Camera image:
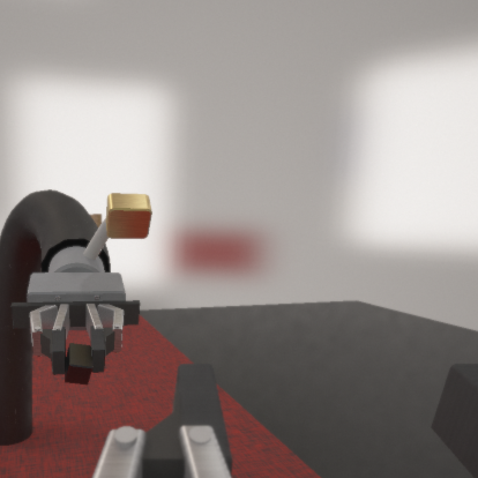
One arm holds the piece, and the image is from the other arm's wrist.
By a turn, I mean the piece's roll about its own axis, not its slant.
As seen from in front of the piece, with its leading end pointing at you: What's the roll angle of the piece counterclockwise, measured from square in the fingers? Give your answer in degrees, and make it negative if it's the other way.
-13
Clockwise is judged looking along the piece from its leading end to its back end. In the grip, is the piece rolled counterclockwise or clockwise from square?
clockwise
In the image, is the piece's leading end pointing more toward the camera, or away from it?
toward
